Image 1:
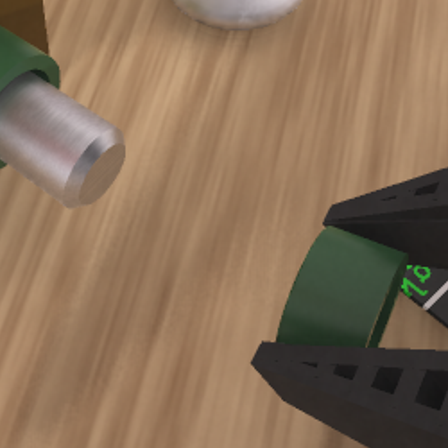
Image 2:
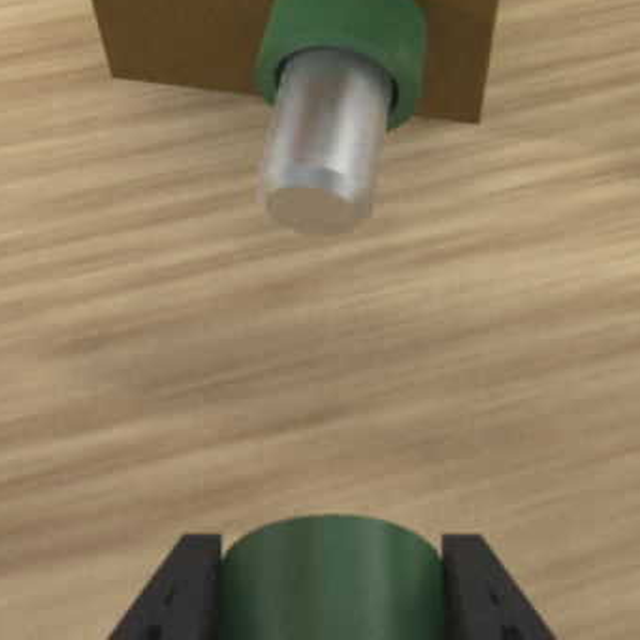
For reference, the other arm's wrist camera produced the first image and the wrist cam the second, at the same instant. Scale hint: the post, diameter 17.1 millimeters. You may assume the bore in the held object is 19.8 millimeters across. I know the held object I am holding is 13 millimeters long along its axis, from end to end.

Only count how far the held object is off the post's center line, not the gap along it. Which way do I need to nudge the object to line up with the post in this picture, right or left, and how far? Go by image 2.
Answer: Left, 10.0 mm

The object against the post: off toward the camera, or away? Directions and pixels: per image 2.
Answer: away

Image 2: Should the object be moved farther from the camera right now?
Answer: No

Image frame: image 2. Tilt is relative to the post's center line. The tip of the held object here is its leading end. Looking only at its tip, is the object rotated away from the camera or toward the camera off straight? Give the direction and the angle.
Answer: Away from the camera, 9.2°

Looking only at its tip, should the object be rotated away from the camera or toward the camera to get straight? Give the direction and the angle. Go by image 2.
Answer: Toward the camera, 9.2°

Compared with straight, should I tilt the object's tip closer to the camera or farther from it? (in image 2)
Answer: Closer to the camera.

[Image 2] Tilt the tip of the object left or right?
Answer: Right
